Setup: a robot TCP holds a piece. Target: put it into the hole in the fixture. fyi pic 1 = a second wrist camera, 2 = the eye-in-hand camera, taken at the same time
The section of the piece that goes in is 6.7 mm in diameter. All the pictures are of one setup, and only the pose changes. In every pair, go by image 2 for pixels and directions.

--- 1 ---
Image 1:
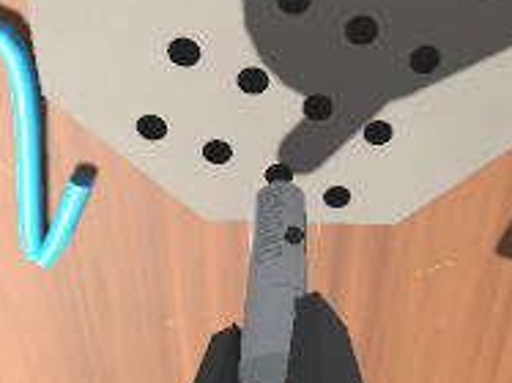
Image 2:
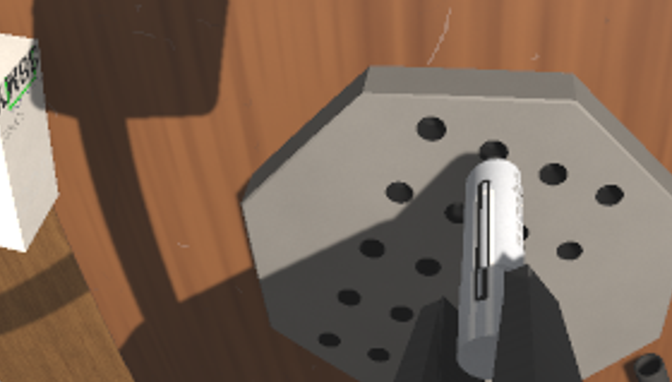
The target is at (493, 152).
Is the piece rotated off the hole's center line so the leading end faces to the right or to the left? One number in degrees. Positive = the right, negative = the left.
0.0
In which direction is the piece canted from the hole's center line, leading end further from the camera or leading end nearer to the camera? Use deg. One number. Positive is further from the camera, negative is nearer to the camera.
0.0
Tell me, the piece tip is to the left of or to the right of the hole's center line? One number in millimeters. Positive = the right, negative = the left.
0
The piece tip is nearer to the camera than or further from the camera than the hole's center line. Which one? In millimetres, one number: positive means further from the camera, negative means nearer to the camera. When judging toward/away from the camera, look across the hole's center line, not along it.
0
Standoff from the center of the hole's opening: 6 mm

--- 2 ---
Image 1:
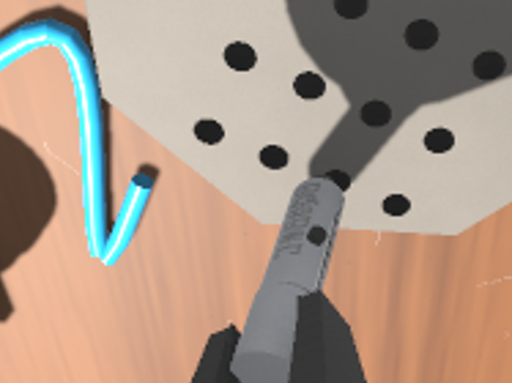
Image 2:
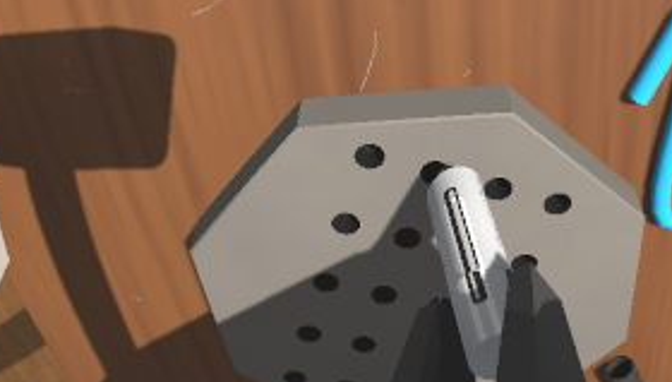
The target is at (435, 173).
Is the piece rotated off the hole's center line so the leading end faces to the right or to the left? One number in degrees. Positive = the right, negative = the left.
-6.6
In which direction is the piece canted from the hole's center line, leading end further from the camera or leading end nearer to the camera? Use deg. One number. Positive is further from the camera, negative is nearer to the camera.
0.9
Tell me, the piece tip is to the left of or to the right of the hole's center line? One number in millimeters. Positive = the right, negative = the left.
3
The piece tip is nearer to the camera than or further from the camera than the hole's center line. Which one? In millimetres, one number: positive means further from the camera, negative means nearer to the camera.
0
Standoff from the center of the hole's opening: 1 mm

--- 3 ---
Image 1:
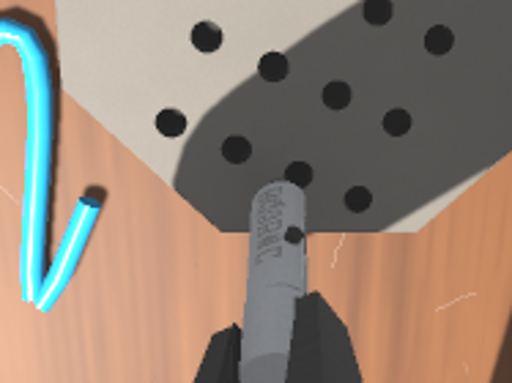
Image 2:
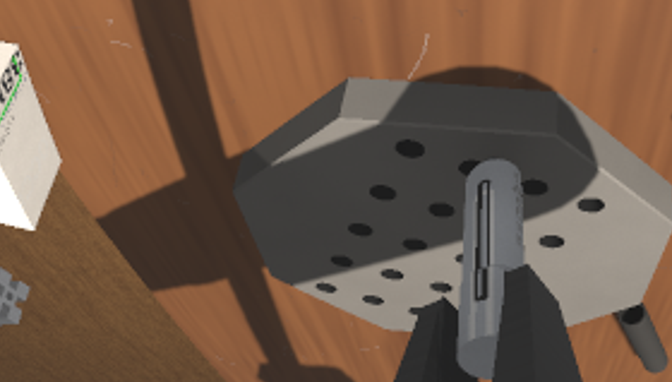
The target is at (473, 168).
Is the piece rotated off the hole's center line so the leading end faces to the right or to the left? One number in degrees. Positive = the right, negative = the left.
-2.5
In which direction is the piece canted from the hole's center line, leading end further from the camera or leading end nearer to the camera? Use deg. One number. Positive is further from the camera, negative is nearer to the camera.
17.3
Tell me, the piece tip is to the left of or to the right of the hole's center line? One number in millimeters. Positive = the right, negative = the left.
5
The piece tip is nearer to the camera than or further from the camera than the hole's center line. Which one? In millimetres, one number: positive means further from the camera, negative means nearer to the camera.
-4
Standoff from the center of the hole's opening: 1 mm

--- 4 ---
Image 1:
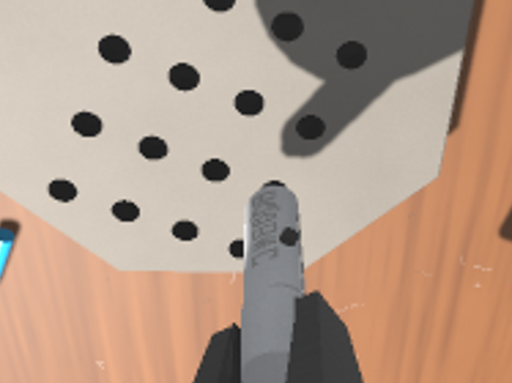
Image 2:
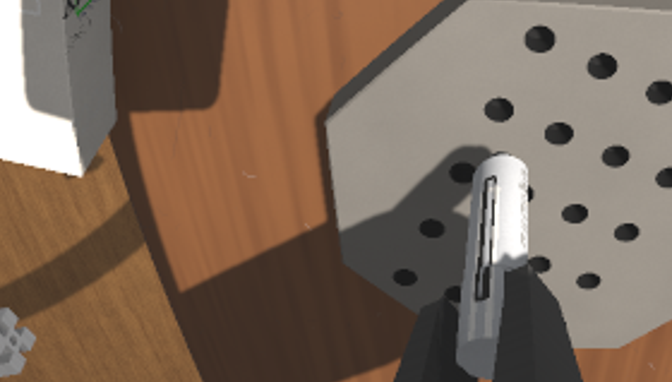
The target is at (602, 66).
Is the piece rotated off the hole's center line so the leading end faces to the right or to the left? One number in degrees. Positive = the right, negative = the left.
1.3
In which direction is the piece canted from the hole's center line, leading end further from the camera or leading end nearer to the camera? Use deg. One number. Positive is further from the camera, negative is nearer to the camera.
-0.9
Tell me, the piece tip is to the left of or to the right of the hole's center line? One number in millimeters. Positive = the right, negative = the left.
-27
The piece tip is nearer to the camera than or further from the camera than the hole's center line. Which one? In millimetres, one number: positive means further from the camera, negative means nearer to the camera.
19
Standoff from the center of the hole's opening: 11 mm
